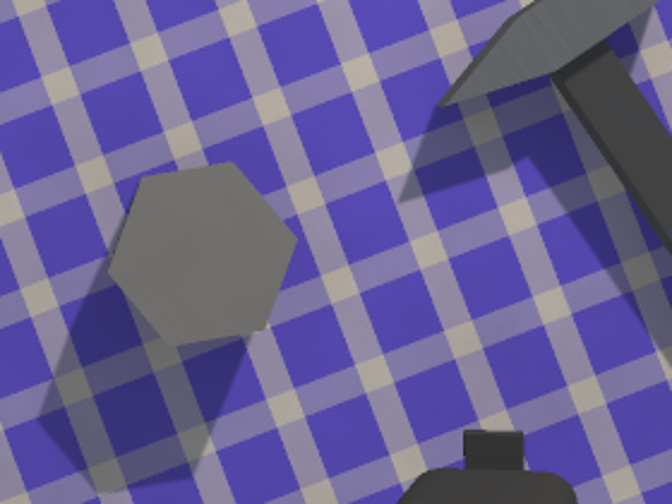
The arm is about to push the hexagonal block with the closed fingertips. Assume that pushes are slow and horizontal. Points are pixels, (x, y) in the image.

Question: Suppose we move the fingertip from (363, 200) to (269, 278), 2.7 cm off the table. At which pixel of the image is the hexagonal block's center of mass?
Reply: (201, 251)

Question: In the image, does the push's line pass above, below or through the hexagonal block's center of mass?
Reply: Below it

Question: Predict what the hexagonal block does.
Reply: It slides, and turns clockwise by about 25° (seen from above).
